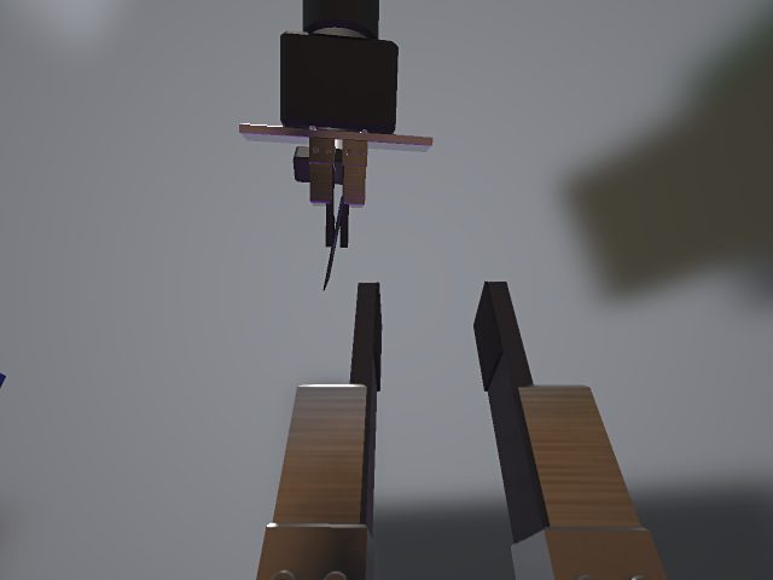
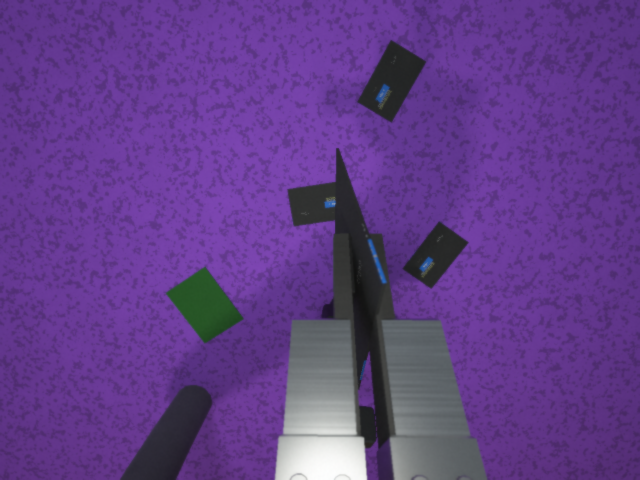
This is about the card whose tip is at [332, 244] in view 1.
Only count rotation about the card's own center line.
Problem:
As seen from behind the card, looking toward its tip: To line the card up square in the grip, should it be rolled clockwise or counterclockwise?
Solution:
clockwise

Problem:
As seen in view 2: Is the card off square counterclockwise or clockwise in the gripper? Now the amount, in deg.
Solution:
9.9° counterclockwise

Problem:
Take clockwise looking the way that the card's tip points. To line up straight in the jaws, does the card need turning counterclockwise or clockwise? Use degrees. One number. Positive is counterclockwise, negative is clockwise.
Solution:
-9.9

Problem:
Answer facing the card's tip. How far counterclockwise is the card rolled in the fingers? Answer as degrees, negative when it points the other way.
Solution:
-9.9
